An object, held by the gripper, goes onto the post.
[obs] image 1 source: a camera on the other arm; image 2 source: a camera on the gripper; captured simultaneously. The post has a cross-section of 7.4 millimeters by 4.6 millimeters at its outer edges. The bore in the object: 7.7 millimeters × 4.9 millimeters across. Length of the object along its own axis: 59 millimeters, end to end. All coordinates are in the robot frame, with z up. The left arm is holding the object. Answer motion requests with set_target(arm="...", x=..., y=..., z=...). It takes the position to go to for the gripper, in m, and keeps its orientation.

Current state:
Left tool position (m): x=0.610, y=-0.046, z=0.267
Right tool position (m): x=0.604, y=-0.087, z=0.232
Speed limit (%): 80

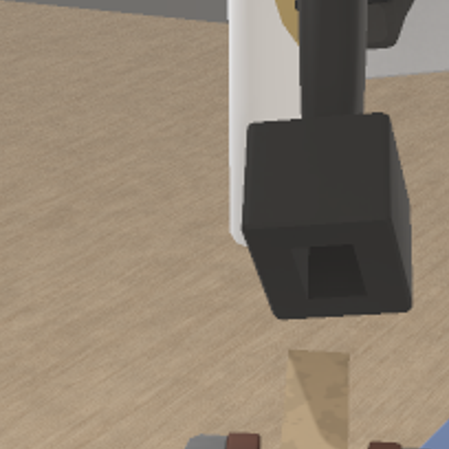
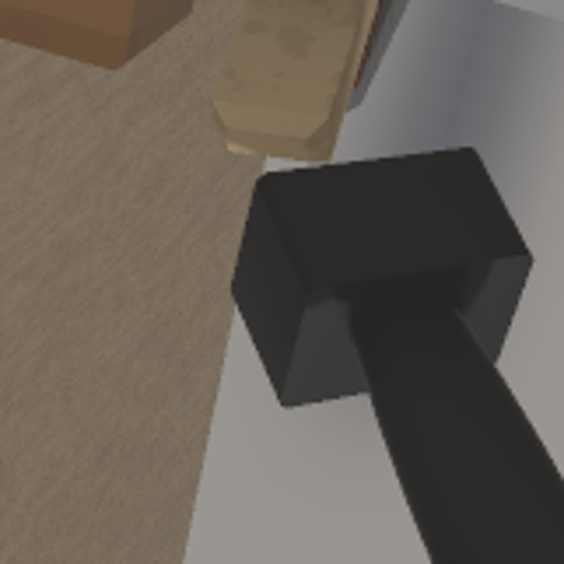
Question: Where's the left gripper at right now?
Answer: x=0.610, y=-0.046, z=0.267
